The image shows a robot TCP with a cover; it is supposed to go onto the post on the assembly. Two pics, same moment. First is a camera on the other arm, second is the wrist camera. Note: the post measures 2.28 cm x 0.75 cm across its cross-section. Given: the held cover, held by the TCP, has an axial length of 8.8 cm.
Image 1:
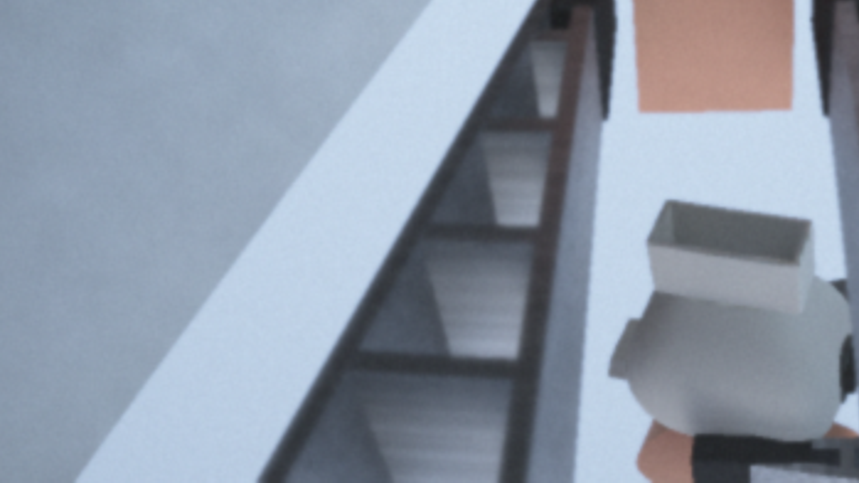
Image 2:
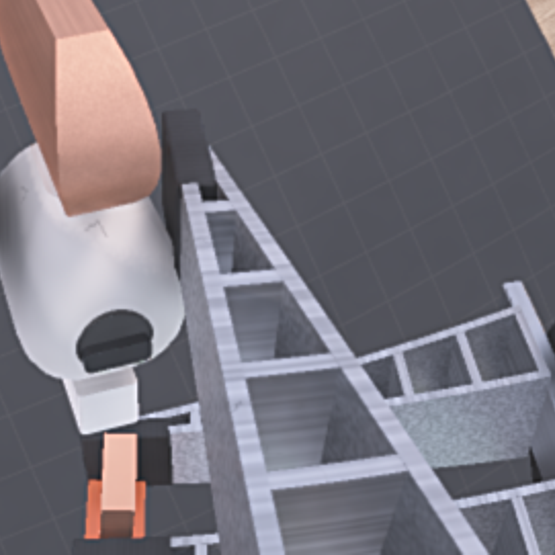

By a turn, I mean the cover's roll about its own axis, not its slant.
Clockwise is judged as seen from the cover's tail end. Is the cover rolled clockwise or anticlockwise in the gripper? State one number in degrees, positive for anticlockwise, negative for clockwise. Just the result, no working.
13
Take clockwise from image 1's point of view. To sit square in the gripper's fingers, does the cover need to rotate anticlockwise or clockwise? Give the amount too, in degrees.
Anticlockwise, 13°
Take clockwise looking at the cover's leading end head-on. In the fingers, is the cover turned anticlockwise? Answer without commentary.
No
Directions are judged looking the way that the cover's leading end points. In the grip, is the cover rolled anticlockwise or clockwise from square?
Anticlockwise
